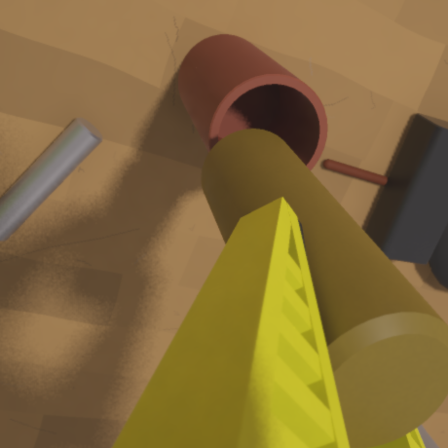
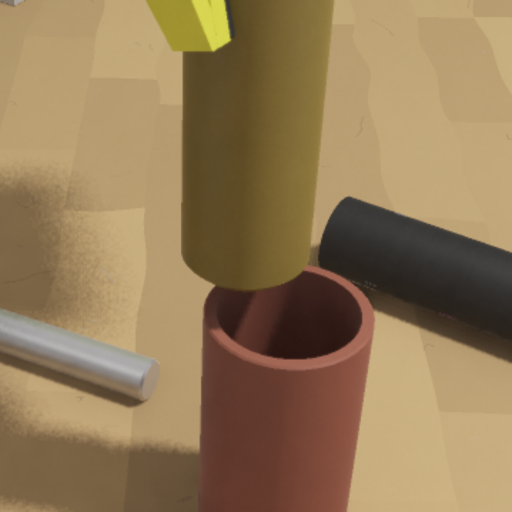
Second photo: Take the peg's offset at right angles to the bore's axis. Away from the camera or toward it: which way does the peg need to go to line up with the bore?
toward
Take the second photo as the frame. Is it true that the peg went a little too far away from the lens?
Yes
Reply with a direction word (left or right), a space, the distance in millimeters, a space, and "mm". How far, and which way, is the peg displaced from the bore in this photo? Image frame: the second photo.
left 9 mm
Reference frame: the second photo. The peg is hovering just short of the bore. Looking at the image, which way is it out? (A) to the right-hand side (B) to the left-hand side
B
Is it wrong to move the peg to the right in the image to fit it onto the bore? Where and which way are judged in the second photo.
No
